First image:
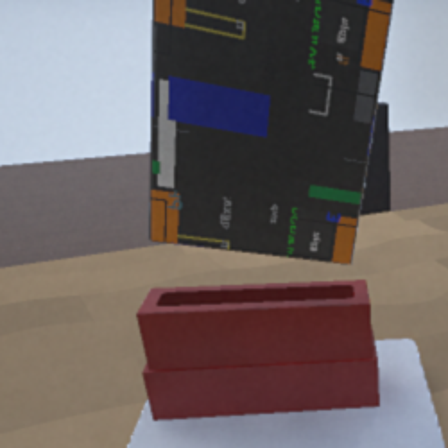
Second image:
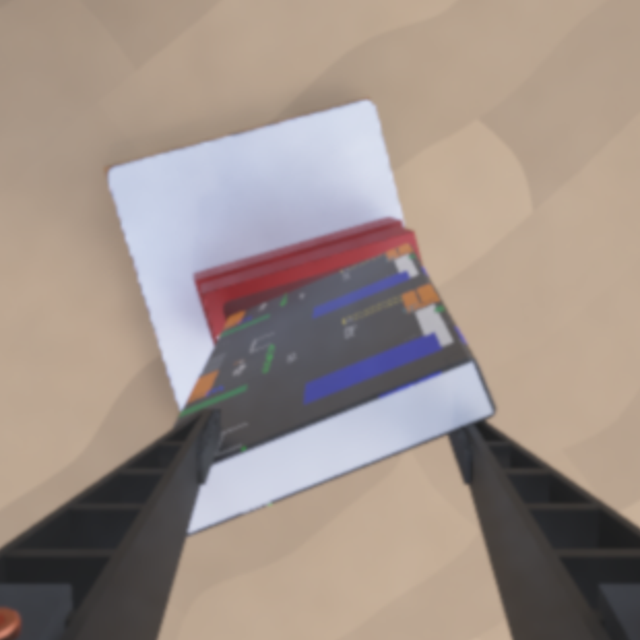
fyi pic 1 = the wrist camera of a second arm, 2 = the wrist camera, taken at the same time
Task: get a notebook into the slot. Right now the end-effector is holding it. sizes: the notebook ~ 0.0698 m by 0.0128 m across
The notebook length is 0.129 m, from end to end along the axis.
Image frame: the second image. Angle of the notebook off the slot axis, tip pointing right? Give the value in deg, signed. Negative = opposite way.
11.3
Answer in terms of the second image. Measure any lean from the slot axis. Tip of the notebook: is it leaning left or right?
Right.
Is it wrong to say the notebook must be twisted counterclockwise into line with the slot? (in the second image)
Yes
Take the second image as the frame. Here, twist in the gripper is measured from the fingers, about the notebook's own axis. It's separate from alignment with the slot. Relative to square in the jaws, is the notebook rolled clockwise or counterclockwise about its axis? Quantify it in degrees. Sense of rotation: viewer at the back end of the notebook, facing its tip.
counterclockwise, 22.9°
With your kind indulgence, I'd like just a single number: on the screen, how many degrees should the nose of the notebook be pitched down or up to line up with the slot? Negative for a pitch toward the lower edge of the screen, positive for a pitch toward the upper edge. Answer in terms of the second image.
-3.3°
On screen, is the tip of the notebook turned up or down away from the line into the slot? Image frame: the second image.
up
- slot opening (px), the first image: [257, 295]
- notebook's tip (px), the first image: [253, 248]
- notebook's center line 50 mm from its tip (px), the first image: [267, 97]
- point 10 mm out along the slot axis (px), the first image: [254, 269]
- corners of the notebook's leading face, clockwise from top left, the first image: [150, 230], [345, 254], [351, 265], [149, 241]
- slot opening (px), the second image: [319, 294]
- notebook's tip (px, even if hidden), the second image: [324, 296]
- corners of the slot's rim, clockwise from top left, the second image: [220, 303], [404, 248], [414, 285], [231, 341]
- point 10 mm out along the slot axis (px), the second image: [324, 298]
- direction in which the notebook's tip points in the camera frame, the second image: [0.00, -0.19, 0.98]
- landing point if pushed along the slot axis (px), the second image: [315, 288]
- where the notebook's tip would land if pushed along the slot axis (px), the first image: [260, 297]
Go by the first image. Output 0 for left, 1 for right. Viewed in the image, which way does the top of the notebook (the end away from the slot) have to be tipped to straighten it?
0
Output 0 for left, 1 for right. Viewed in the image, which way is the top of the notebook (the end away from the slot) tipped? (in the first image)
1
